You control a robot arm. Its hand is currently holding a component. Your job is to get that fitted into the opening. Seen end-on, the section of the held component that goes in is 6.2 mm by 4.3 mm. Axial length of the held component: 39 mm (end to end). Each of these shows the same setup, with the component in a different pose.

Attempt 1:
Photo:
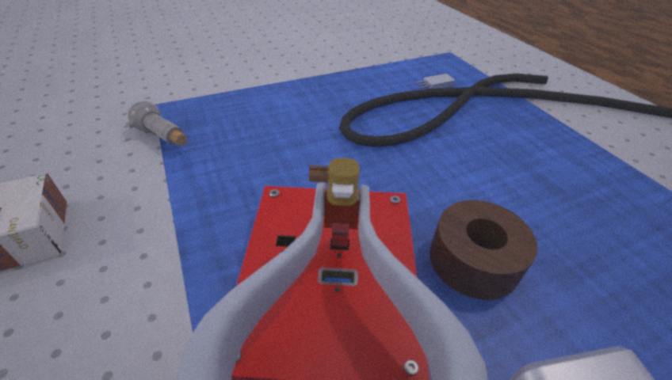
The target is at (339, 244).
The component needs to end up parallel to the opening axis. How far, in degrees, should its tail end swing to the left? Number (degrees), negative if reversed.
0
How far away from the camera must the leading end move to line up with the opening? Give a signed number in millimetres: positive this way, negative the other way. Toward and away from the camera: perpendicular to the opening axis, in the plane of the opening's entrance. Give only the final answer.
0.0
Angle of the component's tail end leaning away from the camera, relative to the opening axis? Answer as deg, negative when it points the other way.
0
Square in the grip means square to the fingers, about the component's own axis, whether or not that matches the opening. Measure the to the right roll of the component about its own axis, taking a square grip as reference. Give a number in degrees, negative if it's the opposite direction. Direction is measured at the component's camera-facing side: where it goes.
0
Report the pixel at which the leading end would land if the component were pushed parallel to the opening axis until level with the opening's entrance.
(339, 244)

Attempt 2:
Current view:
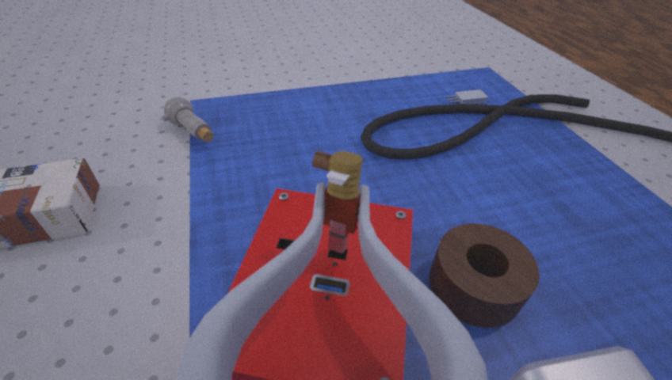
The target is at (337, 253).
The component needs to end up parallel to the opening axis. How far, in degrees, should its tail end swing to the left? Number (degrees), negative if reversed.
2
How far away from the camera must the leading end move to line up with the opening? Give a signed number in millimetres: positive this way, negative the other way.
3.6
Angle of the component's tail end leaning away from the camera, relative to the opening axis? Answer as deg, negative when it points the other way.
12
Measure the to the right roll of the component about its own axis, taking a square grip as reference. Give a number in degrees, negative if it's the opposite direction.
-21
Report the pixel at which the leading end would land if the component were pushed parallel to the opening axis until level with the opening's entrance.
(336, 260)

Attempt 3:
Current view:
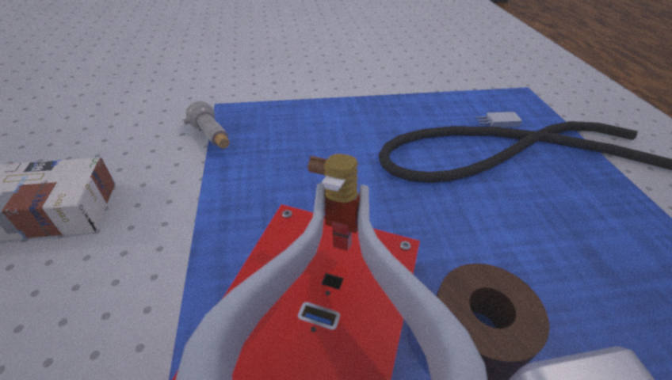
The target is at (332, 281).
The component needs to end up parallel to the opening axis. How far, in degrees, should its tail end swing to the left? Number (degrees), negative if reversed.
-3
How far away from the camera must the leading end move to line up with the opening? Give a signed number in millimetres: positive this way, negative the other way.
-10.1
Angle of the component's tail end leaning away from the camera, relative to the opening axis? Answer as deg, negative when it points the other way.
6
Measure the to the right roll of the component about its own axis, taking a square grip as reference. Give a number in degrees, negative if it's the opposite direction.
-21
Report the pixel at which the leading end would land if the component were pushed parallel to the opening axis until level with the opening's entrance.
(341, 260)

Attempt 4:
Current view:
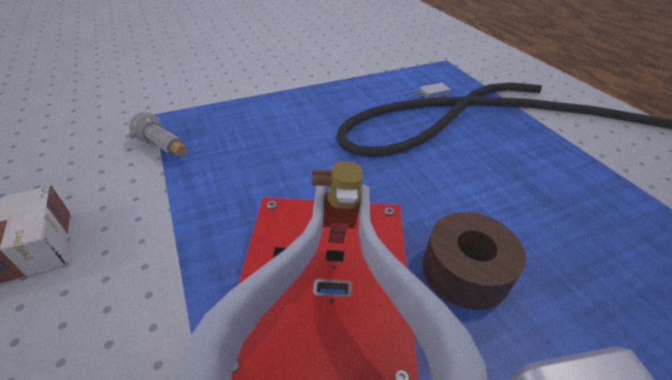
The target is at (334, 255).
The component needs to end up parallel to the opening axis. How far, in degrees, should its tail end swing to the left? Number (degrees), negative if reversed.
4
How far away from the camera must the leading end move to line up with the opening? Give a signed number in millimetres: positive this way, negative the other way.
-2.3
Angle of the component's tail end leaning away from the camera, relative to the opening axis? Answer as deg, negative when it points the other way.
-5
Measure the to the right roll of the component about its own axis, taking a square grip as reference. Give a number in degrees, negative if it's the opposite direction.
4
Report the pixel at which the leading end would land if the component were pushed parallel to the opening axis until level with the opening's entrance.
(335, 251)

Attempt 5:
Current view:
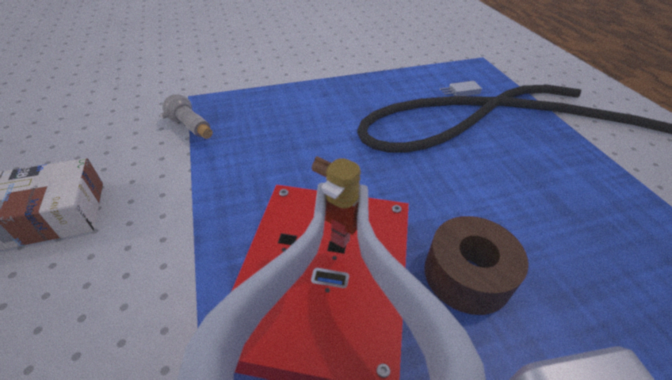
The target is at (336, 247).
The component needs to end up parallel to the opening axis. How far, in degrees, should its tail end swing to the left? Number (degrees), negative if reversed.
0
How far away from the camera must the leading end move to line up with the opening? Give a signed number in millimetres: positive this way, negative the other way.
4.0
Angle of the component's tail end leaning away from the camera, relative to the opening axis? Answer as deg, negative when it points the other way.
0
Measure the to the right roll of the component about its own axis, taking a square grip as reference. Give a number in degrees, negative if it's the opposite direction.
-31
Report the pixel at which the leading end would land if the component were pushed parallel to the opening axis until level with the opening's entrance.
(339, 255)

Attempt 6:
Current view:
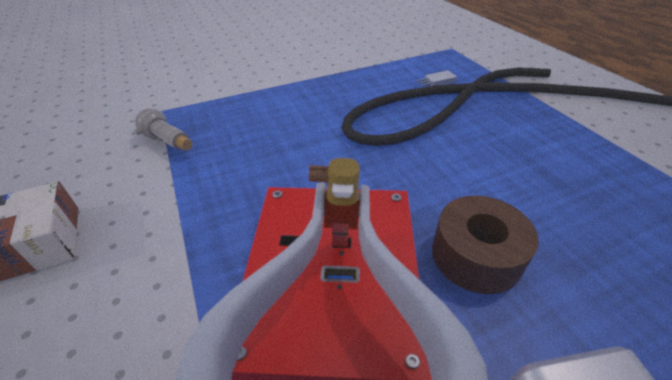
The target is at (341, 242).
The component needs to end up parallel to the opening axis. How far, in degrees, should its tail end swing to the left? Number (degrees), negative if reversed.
2
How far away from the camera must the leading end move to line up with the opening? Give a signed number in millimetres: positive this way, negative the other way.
2.2
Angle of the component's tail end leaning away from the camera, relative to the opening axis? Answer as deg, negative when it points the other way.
0
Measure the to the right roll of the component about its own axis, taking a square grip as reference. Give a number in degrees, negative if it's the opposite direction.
0
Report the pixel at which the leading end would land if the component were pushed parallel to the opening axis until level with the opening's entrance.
(339, 246)

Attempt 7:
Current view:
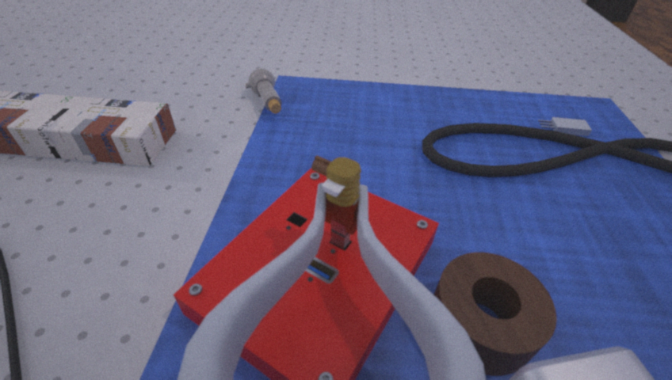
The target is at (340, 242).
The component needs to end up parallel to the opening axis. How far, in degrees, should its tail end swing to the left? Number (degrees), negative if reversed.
0
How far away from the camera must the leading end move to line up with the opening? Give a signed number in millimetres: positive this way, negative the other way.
0.3
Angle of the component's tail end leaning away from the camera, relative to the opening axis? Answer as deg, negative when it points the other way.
0
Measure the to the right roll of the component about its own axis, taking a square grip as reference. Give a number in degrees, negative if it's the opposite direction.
-30
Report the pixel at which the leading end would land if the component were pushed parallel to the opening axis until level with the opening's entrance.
(340, 242)

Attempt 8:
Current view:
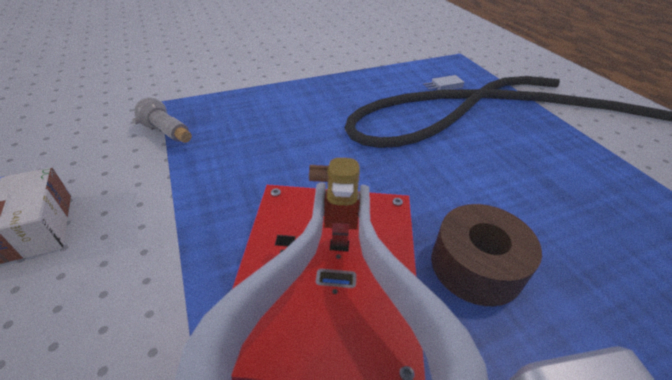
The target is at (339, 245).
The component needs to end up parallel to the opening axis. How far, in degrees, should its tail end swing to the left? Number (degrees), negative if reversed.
0
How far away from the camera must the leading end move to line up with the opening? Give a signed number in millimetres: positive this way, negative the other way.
-1.2
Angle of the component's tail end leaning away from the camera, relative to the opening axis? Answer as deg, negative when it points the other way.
1
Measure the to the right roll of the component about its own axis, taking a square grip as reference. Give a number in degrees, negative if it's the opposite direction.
0
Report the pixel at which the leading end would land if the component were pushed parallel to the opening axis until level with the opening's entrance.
(339, 242)
